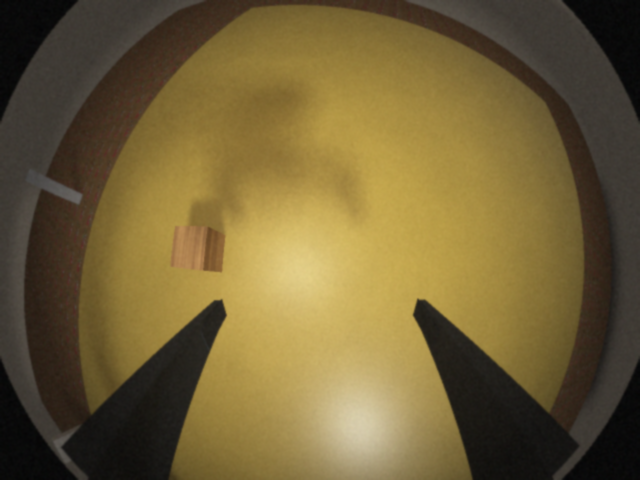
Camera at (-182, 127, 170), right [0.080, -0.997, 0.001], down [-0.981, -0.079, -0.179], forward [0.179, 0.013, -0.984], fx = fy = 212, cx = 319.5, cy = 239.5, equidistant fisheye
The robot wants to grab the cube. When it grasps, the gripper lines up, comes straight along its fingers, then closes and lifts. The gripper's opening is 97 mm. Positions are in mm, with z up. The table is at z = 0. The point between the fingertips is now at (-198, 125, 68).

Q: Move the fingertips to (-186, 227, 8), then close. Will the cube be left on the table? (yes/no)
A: no
